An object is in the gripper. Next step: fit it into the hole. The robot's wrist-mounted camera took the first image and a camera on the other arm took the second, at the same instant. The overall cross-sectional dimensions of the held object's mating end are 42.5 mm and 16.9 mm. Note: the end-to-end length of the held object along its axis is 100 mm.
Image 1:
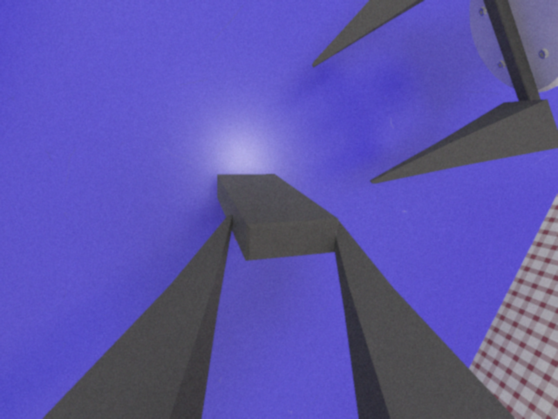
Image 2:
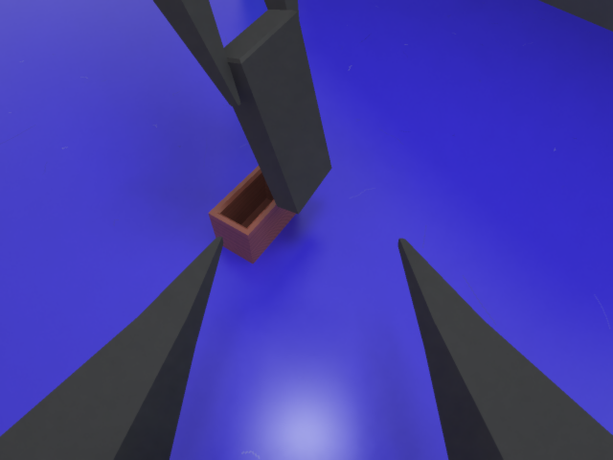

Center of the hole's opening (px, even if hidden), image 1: (272, 218)
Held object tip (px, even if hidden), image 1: (246, 185)
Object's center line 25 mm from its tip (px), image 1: (254, 194)
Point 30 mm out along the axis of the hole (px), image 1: (279, 225)
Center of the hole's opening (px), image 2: (255, 195)
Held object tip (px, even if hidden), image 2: (305, 188)
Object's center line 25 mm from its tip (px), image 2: (296, 160)
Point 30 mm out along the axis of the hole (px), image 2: (251, 161)
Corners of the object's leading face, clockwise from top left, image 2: (311, 165), (329, 170), (298, 213), (280, 206)
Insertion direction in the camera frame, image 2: [-0.03, 0.60, 0.80]
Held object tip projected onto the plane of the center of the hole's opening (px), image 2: (305, 192)
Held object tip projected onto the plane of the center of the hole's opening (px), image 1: (245, 184)
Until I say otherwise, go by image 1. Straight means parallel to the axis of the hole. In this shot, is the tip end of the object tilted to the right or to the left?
It's tilted to the left.
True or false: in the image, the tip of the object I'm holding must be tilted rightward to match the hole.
True
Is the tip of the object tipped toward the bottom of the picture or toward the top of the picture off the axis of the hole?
Up
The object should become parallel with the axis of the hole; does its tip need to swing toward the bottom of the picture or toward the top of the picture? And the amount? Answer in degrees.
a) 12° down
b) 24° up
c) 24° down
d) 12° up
a
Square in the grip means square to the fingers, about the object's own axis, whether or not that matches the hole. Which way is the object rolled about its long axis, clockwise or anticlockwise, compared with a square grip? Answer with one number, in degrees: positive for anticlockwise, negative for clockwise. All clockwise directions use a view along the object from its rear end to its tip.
-3
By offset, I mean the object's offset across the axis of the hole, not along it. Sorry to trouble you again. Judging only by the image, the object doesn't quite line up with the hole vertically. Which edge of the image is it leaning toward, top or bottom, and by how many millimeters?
Top, 26.3 mm
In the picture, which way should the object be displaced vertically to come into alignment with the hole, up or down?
Down
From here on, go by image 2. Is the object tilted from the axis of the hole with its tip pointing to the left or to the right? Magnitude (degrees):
Right, 14°
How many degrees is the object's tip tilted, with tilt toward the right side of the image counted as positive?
14°
